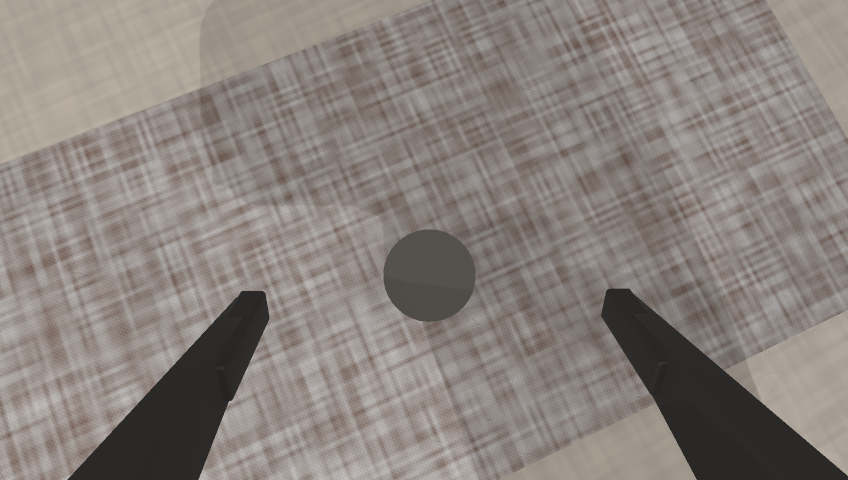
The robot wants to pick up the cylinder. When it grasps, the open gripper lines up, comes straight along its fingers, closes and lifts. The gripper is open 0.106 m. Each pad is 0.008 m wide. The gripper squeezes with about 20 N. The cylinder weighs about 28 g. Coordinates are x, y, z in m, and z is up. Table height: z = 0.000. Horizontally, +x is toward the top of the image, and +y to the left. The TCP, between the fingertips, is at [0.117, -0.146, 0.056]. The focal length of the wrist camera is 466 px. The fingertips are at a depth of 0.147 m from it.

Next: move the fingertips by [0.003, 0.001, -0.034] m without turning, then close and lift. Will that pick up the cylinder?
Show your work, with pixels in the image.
Open fingertips: [292, 299] and [564, 297]
Their height above the table: 0.022 m
Way in: clear.
The fingers overlap it by 0.017 m from their tips.
Width at the pads: 0.031 m
Once gripped, the pads press on it about 15° from head-on.
Weight: about 28 g
Center of mass: [427, 278]
The pads can hold that.
Answer: Yes.

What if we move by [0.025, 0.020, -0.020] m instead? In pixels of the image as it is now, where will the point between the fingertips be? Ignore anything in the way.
[379, 236]

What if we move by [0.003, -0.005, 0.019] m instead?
[457, 292]

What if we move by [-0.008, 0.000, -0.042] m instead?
[431, 326]
